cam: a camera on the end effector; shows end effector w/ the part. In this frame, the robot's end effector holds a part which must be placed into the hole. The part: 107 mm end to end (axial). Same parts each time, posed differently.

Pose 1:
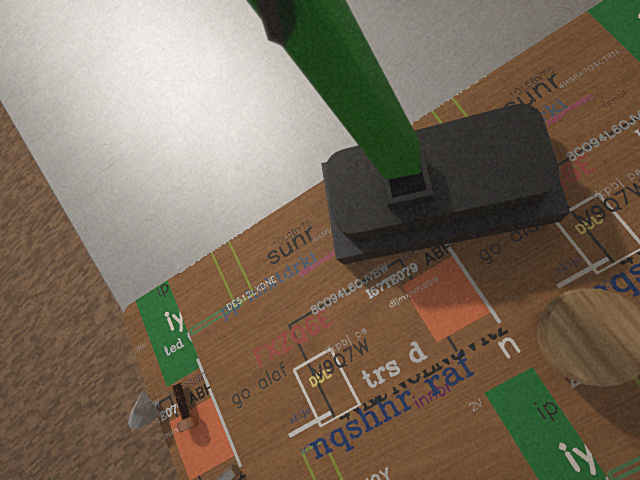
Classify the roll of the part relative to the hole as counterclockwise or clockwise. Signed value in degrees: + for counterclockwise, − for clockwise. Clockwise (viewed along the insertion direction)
-9.0
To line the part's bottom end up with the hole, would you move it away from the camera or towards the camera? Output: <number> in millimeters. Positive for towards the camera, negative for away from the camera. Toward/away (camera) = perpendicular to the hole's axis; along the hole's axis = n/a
-2.0
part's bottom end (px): (401, 160)
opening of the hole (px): (406, 178)

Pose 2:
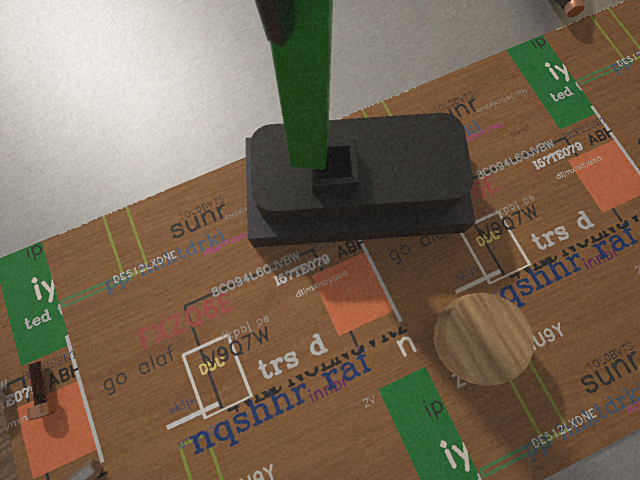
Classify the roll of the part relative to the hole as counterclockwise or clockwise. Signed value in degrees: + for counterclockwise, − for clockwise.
-9.0
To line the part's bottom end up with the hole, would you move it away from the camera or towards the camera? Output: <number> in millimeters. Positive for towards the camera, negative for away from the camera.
0.0
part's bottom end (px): (309, 152)
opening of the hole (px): (333, 162)

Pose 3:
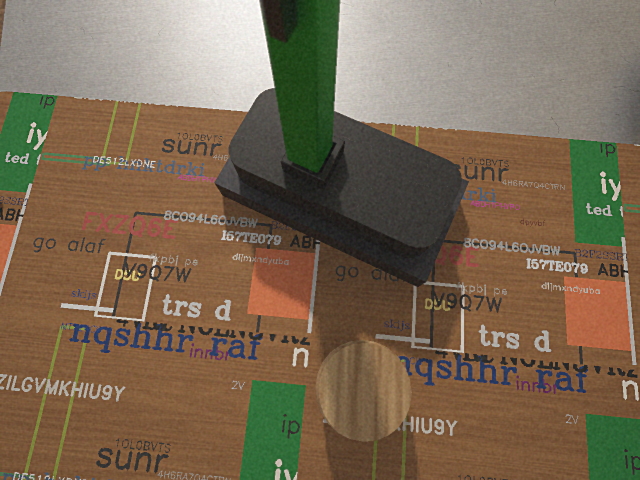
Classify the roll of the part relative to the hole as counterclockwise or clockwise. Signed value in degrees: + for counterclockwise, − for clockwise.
0.0
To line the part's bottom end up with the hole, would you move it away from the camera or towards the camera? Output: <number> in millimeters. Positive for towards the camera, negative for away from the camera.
-1.8
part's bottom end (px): (309, 151)
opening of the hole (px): (313, 150)

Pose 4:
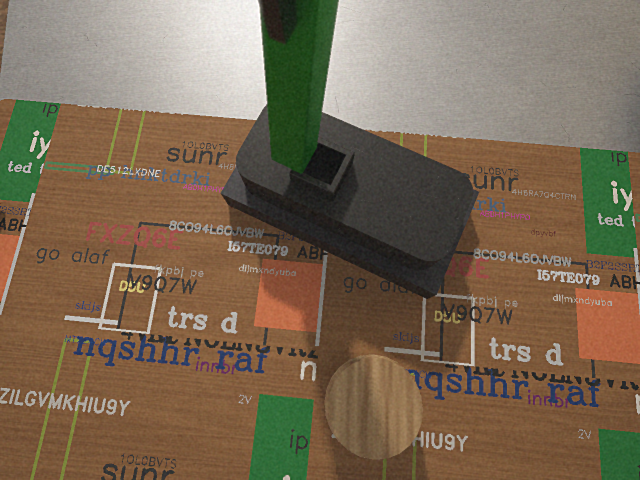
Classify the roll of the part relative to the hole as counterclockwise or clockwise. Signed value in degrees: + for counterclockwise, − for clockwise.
0.0
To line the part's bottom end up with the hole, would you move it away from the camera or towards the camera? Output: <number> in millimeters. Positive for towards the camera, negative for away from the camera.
4.8
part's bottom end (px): (294, 152)
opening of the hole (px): (322, 162)

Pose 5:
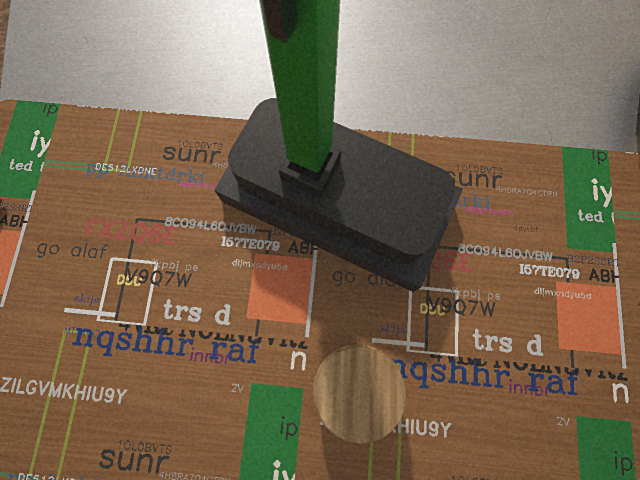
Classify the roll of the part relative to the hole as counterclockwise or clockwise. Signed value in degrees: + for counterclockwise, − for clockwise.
0.0
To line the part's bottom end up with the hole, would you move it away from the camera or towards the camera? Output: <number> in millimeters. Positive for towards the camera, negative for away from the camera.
0.0
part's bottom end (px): (309, 151)
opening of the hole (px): (310, 160)

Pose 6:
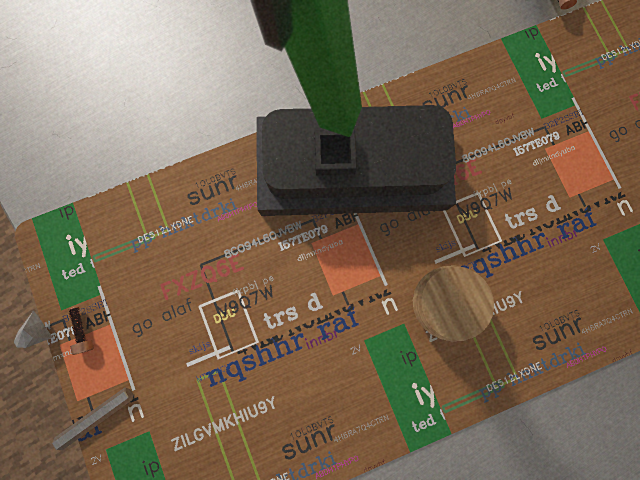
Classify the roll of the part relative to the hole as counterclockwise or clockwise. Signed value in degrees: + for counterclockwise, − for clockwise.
-23.1
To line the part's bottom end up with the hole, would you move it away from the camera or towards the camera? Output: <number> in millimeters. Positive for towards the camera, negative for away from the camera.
1.6
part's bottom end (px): (340, 116)
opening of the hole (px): (335, 149)

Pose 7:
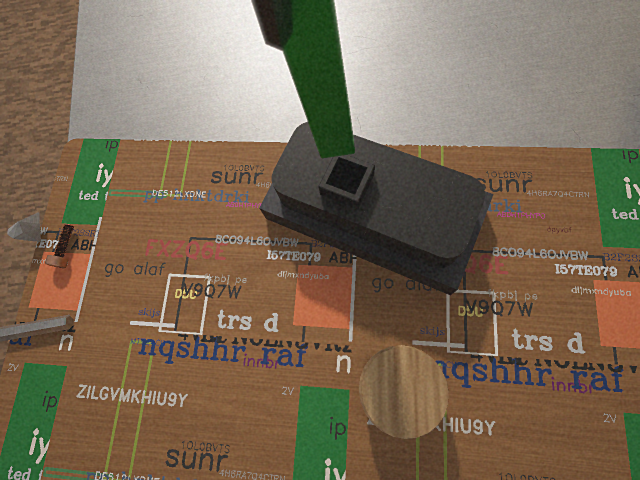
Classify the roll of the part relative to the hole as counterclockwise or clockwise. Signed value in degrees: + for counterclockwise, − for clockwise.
29.5
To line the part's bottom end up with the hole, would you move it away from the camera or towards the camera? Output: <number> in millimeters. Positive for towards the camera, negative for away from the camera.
4.0
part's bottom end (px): (336, 139)
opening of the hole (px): (346, 175)

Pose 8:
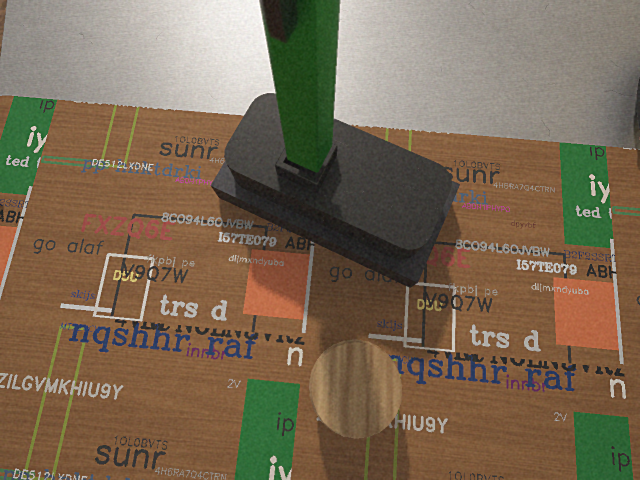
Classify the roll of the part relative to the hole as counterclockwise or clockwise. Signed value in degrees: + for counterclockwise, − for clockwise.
0.0
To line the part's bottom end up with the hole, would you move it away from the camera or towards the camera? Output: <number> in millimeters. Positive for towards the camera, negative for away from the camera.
-2.3
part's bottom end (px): (309, 151)
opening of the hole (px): (306, 154)
